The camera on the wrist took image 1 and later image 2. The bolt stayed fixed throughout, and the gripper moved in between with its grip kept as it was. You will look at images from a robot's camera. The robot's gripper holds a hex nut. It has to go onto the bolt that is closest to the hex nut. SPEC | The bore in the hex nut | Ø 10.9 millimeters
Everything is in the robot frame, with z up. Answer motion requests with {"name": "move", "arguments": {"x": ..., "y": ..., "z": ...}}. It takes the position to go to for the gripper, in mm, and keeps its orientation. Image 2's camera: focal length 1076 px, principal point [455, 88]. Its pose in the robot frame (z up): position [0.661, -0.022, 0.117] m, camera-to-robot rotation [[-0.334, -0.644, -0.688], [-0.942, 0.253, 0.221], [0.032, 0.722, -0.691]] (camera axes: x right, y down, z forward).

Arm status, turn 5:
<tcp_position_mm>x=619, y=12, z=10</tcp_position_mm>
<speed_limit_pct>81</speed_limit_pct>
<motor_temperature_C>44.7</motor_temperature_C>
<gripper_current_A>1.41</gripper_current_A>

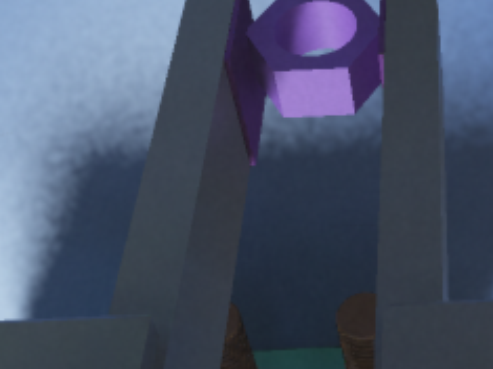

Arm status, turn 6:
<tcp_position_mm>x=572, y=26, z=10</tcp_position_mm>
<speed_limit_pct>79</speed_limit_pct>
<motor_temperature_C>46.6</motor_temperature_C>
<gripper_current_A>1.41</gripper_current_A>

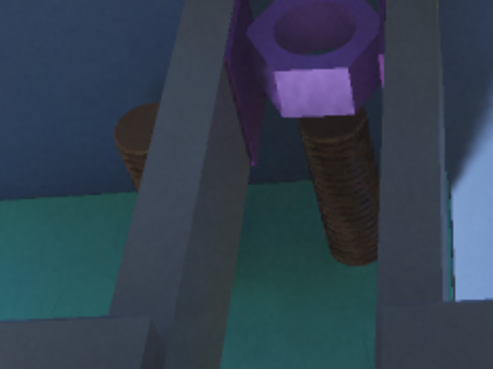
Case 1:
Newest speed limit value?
79%
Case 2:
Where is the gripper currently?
x=572, y=26, z=10
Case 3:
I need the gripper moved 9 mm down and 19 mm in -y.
{"name": "move", "arguments": {"x": 572, "y": 7, "z": 1}}
